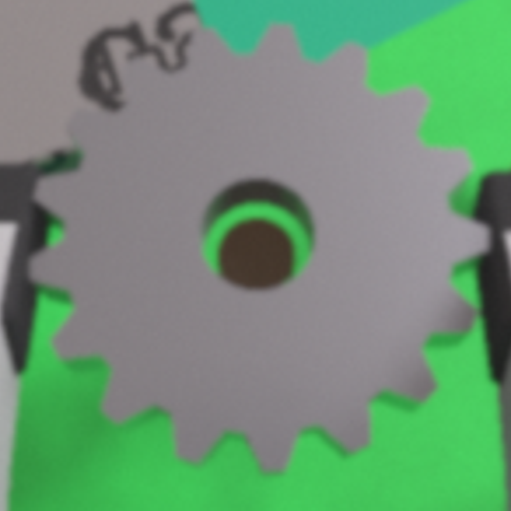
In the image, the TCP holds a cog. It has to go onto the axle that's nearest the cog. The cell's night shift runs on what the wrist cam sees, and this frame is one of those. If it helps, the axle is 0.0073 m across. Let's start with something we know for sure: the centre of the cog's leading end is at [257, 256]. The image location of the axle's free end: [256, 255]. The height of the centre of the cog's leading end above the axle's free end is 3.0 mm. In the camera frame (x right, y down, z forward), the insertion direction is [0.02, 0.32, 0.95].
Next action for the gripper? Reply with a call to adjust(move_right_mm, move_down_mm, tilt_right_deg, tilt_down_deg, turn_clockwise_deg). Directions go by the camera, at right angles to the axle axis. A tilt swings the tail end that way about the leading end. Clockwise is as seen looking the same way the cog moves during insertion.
adjust(-0.1, -0.7, 0, 0, 0)
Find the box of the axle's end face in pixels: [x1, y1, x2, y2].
[216, 217, 296, 294]
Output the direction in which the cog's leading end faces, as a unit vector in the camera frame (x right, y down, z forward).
[0.02, 0.32, 0.95]
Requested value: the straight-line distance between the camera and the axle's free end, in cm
11.0 cm
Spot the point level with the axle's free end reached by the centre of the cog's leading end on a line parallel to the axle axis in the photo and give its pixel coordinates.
[257, 263]
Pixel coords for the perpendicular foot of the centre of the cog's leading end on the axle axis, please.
[256, 248]
